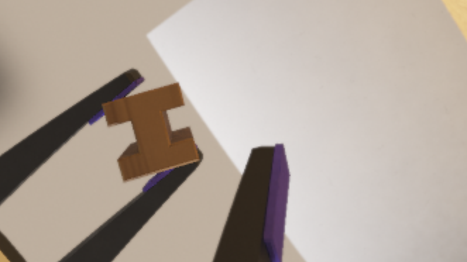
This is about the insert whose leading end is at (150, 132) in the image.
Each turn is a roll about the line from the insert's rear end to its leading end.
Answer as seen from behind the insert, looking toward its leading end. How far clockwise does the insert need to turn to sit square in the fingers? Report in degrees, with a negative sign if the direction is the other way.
24
